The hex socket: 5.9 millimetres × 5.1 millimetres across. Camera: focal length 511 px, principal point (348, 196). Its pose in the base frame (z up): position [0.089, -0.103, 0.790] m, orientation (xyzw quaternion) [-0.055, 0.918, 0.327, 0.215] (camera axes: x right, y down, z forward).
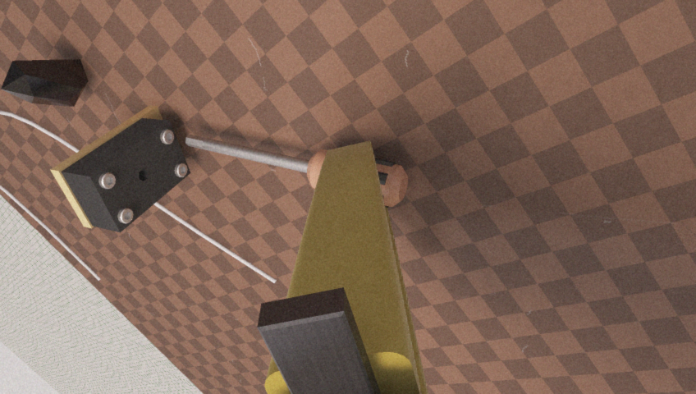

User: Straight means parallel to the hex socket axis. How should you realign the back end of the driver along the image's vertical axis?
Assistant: Tilt it up
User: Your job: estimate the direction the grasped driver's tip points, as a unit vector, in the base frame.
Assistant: [1.00, 0.02, 0.02]
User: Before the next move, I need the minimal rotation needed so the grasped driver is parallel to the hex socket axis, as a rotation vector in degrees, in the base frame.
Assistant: [0, 1, 7]
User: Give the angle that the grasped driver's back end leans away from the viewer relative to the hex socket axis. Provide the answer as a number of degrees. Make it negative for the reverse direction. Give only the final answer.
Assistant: 5
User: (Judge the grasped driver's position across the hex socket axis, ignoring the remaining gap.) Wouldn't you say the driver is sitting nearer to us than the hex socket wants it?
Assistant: No
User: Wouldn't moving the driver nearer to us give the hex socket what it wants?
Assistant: Yes
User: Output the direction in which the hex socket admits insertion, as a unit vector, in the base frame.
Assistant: [0.99, 0.13, 0.00]
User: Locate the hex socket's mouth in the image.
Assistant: (143, 175)
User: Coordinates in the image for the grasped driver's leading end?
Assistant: (188, 140)
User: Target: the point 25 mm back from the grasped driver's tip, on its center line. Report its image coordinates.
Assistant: (233, 149)
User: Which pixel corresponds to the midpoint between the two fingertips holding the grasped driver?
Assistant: (356, 170)
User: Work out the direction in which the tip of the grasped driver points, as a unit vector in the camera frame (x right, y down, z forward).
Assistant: [-0.91, -0.22, 0.36]
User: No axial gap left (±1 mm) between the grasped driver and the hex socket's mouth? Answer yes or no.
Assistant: no
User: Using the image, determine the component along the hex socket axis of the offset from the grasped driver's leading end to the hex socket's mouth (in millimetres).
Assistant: 10 mm
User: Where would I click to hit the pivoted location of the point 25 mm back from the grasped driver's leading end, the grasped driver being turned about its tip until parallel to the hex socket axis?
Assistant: (230, 144)
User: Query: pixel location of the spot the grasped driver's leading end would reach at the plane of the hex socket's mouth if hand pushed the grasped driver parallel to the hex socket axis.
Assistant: (173, 138)
